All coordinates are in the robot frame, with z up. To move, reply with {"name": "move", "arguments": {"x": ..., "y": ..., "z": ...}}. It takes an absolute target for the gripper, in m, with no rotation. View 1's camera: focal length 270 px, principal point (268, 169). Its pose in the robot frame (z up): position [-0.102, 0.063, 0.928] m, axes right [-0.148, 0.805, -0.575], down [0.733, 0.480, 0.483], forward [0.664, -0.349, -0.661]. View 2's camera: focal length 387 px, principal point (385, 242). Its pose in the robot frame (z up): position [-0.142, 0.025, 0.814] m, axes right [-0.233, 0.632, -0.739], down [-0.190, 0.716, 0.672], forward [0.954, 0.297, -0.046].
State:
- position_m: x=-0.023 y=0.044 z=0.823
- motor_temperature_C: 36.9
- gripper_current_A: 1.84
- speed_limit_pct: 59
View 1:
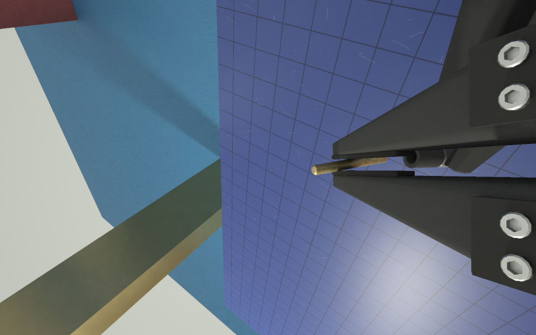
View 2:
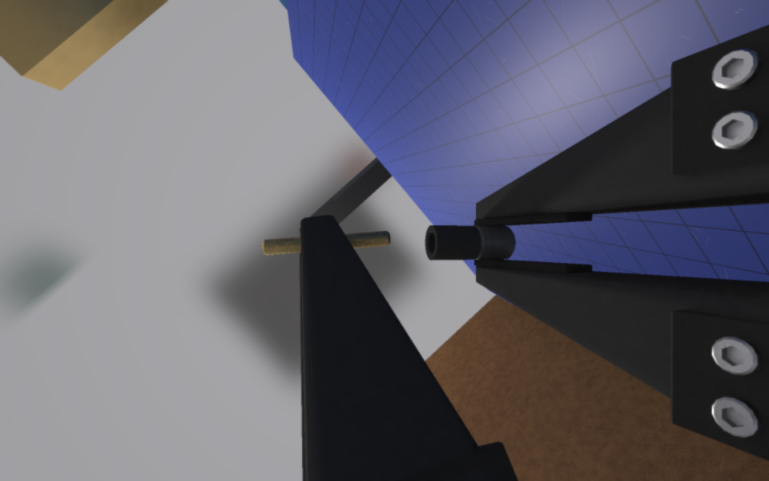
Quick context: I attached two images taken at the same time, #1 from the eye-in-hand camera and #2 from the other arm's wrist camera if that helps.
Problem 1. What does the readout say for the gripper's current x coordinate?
-0.023 m
